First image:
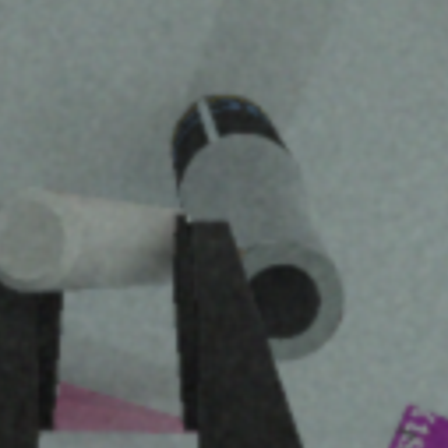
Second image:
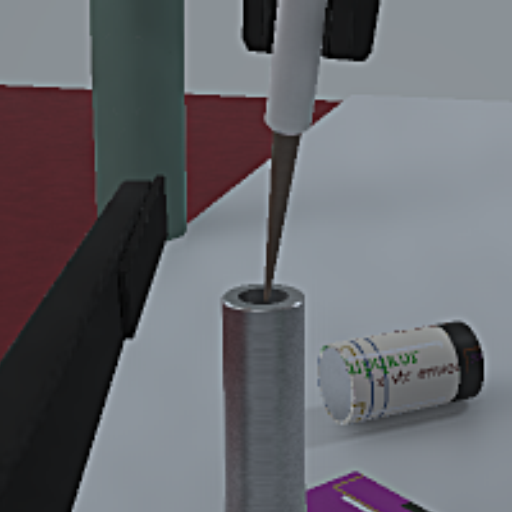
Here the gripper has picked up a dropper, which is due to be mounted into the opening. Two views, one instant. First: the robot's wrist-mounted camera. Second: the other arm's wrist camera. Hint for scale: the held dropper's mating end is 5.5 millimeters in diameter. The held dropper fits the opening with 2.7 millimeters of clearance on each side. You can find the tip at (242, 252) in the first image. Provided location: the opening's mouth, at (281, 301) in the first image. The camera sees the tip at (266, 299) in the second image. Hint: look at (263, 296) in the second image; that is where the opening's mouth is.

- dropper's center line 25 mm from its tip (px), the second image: (278, 199)
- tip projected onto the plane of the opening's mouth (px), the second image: (266, 311)
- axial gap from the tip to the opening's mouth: 2.5 mm
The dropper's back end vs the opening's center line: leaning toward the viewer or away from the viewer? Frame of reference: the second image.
toward
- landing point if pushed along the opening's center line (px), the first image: (241, 247)
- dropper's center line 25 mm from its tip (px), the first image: (201, 249)
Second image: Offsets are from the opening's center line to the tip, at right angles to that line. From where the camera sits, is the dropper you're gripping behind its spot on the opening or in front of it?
In front
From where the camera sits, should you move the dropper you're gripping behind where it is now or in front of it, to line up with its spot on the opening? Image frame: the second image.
Behind
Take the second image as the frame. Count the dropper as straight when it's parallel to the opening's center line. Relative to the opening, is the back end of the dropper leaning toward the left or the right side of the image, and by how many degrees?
Toward the right side, 6 degrees
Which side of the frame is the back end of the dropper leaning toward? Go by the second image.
Right
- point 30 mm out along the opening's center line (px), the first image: (305, 367)
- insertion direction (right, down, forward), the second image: [-0.01, 0.97, 0.26]
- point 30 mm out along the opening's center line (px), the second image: (262, 158)
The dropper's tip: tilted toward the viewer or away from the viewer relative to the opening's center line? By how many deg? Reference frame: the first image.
away, 19°
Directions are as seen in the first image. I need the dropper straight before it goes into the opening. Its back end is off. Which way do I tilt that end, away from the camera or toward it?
Away from the camera.
